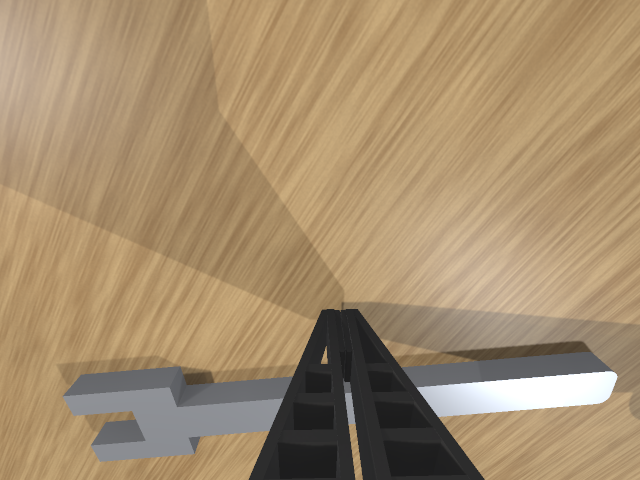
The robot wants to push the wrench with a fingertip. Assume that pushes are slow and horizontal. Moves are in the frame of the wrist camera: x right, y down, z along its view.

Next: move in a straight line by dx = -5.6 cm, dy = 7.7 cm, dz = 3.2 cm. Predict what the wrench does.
It slides, and turns counterclockwise by about 20° (seen from above).
